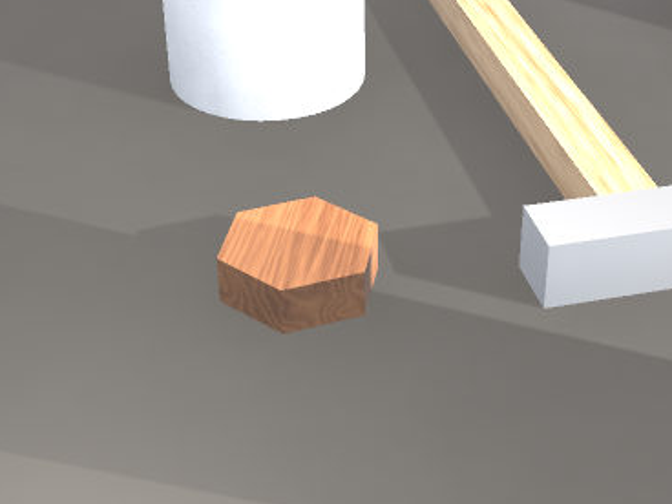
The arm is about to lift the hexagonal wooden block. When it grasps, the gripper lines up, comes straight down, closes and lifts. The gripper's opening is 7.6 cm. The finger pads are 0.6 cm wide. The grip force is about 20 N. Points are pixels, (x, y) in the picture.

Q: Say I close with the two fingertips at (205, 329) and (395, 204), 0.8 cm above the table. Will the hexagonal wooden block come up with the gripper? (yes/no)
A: yes
